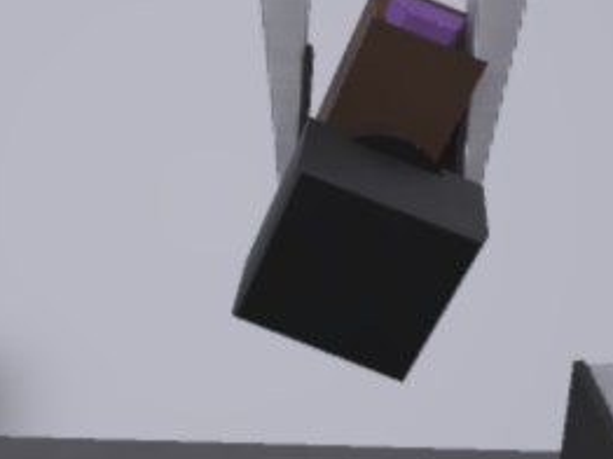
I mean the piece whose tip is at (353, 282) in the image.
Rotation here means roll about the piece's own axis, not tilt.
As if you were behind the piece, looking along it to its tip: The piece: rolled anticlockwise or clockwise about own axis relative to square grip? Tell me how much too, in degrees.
19° anticlockwise

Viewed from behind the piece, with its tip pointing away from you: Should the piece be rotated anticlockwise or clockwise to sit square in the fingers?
Clockwise

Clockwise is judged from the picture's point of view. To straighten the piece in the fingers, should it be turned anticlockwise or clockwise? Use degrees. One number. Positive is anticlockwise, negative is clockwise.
19
